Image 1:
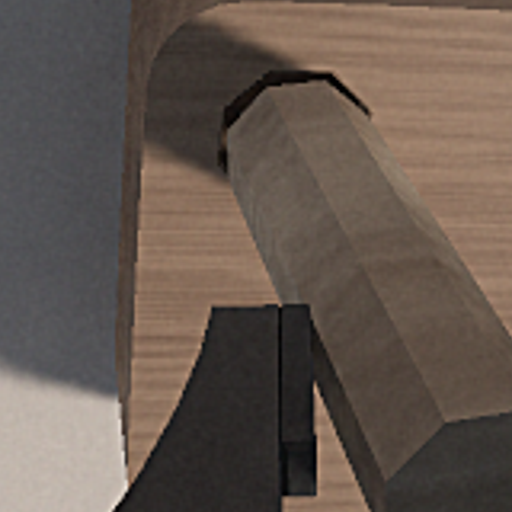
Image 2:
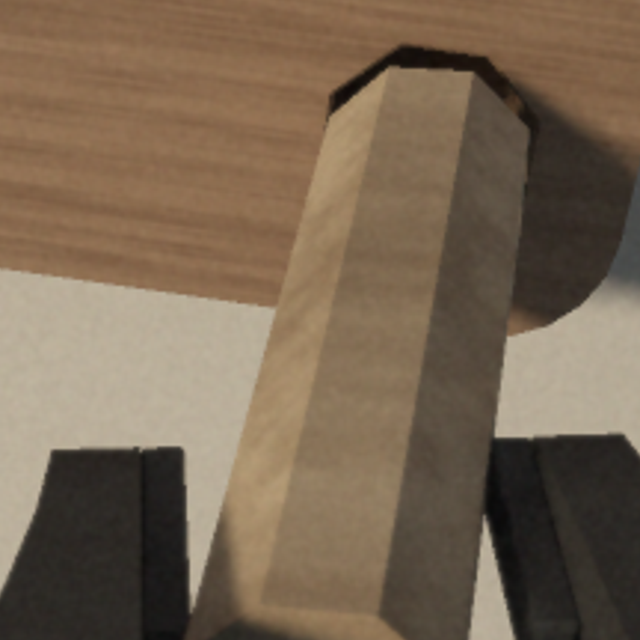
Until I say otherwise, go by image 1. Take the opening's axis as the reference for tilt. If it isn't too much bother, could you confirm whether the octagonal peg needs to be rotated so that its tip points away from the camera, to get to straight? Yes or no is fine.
No
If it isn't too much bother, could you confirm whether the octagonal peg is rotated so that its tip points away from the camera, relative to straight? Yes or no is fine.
Yes
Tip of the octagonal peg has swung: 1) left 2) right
1
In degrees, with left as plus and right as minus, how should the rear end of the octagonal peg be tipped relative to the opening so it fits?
+5°
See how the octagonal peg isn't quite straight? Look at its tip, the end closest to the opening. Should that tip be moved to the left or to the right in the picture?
Right
